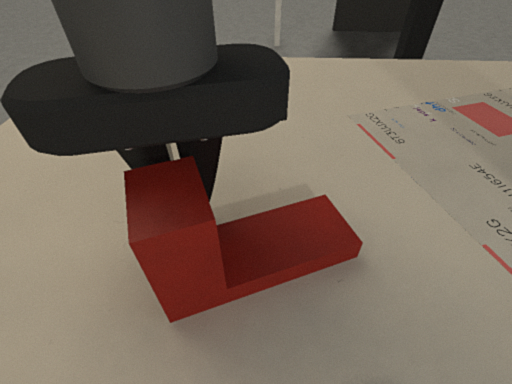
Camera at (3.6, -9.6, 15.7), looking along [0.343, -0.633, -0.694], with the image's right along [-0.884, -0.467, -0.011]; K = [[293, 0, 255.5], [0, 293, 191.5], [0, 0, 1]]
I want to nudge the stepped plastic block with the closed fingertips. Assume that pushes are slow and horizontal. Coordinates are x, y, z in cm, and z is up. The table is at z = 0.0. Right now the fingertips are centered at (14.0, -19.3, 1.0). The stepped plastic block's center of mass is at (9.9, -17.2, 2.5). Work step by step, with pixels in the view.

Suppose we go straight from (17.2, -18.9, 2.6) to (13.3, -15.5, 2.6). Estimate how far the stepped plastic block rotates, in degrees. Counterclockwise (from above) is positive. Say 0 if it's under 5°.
Center of mass: (221, 242)
Path: (143, 182) to (152, 241)
Looking along the push, its line passes 3.5 cm right of the center of mass.
Pushing on the right turns it counterclockwise.
Answer: 13
